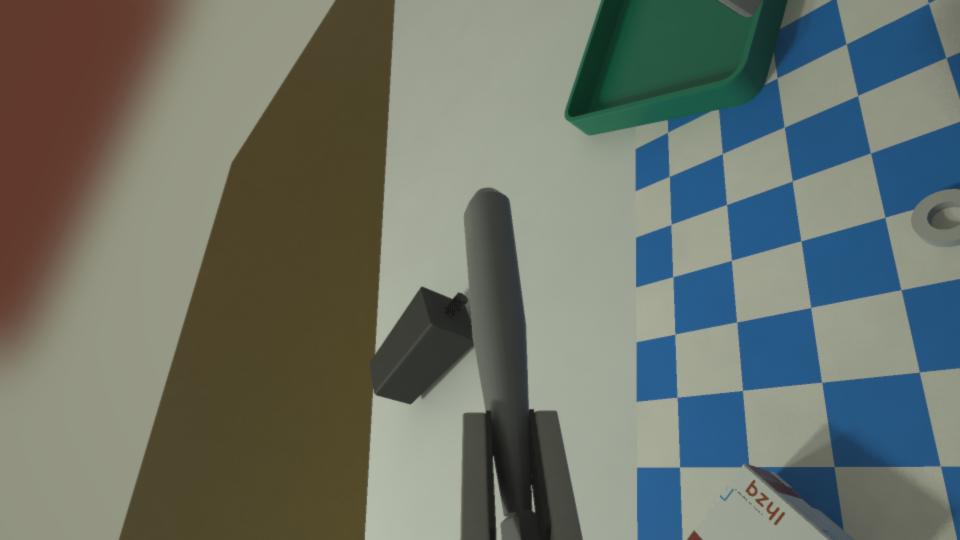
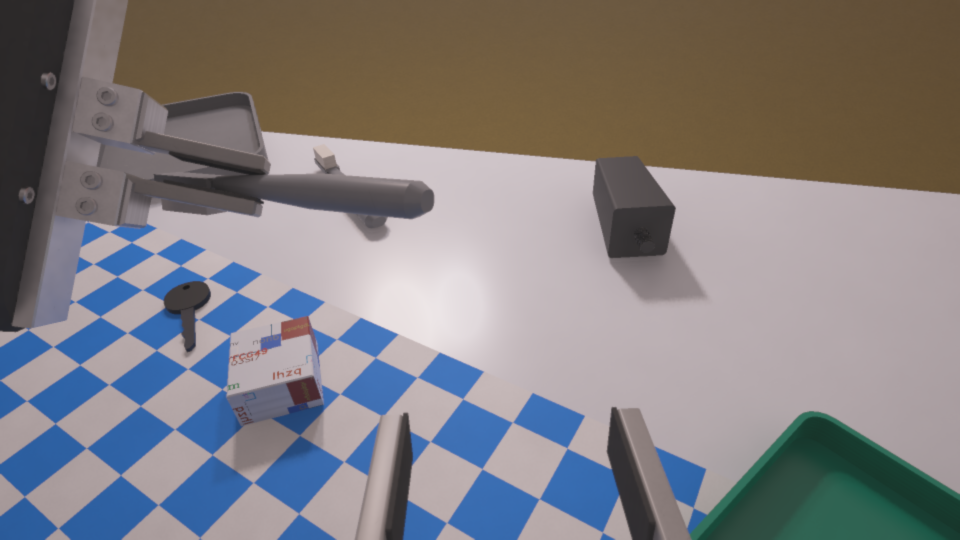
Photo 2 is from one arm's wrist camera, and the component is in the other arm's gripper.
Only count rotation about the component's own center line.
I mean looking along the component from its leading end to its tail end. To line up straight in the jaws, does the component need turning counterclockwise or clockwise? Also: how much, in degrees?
clockwise, 17.3°
